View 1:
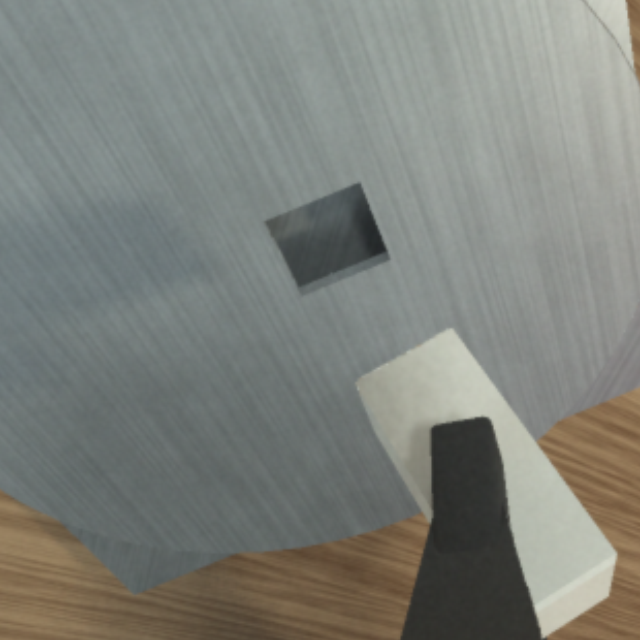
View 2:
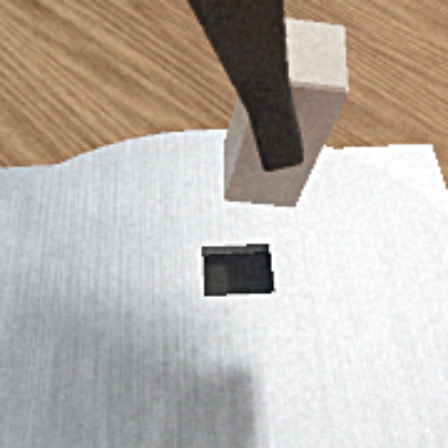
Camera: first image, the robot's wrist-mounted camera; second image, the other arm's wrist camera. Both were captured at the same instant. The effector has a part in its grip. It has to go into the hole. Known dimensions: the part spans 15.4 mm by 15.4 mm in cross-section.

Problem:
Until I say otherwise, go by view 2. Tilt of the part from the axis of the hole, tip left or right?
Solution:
left
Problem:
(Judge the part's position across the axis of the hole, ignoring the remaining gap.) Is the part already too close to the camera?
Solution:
Yes
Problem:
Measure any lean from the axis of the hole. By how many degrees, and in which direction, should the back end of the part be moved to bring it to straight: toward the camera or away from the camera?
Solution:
15°, away from the camera
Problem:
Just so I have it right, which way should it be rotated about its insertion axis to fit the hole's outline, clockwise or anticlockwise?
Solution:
Anticlockwise
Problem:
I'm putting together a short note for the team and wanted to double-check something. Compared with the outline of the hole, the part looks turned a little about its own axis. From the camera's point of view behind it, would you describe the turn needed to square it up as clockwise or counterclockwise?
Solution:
Counterclockwise
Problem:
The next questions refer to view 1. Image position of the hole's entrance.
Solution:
(329, 241)
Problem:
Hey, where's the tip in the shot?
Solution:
(409, 378)
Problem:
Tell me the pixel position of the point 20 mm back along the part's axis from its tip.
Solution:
(483, 490)
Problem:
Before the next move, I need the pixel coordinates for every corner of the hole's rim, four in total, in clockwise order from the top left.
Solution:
(263, 221), (360, 182), (390, 259), (301, 296)
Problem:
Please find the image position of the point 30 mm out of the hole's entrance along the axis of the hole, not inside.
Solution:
(367, 353)
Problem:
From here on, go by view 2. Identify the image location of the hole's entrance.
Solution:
(237, 269)
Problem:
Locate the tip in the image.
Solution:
(258, 175)
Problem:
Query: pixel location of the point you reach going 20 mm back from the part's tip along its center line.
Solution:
(280, 115)
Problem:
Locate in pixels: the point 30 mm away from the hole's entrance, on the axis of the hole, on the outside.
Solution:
(237, 174)
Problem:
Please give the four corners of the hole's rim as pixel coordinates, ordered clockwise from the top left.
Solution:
(201, 247), (269, 243), (275, 292), (204, 296)
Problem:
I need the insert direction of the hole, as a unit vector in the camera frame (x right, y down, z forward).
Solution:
[0.04, 0.63, 0.77]
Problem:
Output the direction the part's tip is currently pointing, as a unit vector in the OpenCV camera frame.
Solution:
[-0.15, 0.40, 0.90]
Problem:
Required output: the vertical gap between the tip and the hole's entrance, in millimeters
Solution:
33.2
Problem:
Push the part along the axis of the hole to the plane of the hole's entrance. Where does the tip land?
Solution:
(256, 282)
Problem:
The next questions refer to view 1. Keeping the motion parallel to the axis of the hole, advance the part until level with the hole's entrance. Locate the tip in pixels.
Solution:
(361, 253)
